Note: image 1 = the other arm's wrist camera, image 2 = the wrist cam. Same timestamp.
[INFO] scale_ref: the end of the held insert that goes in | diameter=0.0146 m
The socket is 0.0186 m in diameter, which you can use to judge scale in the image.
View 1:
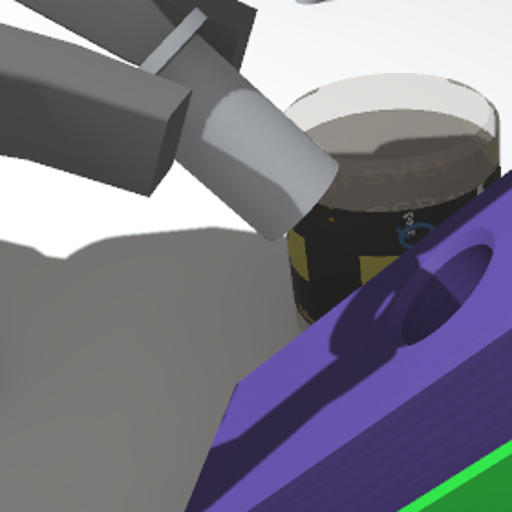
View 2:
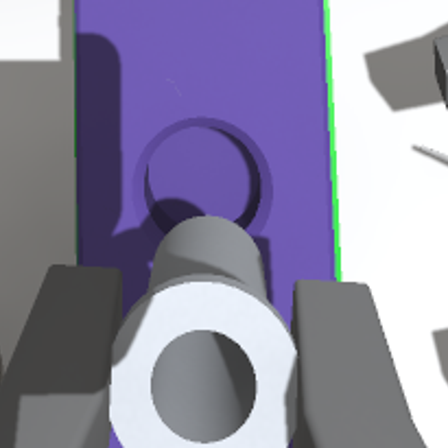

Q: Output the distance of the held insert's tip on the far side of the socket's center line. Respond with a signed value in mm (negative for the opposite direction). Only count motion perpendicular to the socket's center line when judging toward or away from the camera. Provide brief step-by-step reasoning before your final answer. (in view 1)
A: View 1: tip at x=302, y=201, socket at x=438, y=286
View 2: tip at x=207, y=274, socket at x=202, y=190
Let g be the gap along the axis, d the offset away from view 1's camera, and s the offset downward in view 1
s ≈ 4.0 mm
In view 1 it looks 21.9 mm out along the axis: 0.93 g + 0.37 d - 0.01 s = 21.9
In view 2 it looks 1.5 mm across the axis (right is positive): -0.81 d + 0.58 s = 1.5
Solving: g = 23.2 mm, d = 1.0 mm
Answer: +1.0
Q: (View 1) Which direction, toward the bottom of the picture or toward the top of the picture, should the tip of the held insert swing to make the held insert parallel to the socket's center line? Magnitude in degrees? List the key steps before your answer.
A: Tip at x=302, y=201
20 mm back along its center line: x=195, y=105
If it were straight, that would be at x=195, y=105
The difference has a component of 0.2 px toward the bottom of the picture
At about 7.41 px/mm, that's 0.2 / 7.41 = 0.0 mm
Its back end leans asin(0.0 / 20) = 0° that way
Answer: 0 degrees
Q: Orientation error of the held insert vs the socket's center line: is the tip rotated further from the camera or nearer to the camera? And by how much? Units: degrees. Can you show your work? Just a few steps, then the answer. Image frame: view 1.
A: If it were straight, the held insert would be seen about 78° from end-on
It's seen about 78° from end-on
Its back end leans 78 - 78 = 0°
Answer: 0 degrees
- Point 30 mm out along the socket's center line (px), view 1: x=287, y=148
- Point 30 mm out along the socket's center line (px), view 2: x=197, y=261
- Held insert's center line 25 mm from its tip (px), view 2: x=204, y=367
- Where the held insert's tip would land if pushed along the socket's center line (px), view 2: x=209, y=217
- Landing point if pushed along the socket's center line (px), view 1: x=418, y=305
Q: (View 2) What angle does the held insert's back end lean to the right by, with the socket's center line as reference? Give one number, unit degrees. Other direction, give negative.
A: 0
